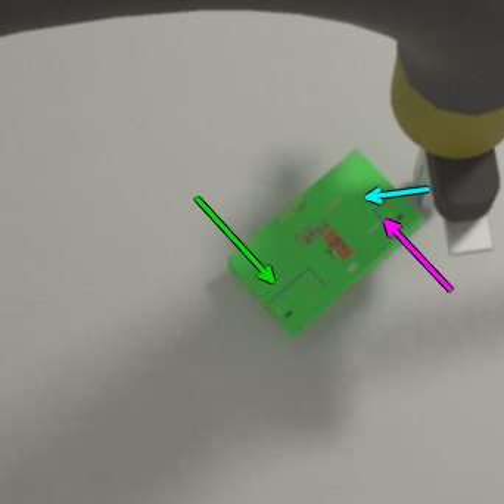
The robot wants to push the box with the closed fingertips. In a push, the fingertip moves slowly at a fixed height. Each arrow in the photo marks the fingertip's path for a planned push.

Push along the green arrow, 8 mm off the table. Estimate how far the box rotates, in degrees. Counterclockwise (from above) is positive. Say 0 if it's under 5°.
28
